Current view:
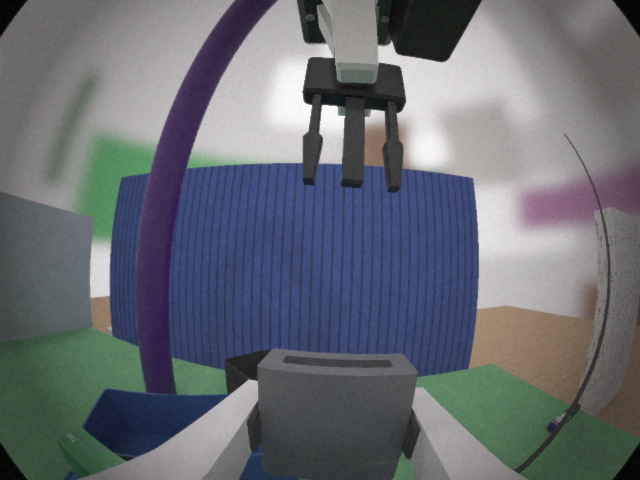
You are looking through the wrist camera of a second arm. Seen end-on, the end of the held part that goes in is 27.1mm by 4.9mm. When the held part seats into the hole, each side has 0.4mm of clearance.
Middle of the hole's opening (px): x=338, y=363
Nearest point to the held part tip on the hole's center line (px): x=344, y=189
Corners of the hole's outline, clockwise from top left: x=286, y=355, x=389, y=359, x=394, y=367, x=281, y=362
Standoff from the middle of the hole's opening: 45.0 mm
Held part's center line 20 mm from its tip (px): x=354, y=120

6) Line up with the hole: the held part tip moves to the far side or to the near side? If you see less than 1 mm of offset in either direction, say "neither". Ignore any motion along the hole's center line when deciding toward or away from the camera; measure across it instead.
Far side

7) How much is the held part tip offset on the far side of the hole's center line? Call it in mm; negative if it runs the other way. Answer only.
-3.0
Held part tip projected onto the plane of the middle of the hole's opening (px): x=344, y=367
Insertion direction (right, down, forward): [-0.04, 0.99, -0.14]

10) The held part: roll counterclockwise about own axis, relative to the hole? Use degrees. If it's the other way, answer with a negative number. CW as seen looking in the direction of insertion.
+3.2

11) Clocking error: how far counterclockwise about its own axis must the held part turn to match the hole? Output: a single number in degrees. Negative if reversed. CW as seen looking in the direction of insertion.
-3.2

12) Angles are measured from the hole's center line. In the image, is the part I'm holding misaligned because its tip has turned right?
No

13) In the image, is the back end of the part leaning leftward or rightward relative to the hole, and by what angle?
Rightward, 2.2°
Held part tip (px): x=351, y=185
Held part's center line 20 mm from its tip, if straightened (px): x=351, y=120
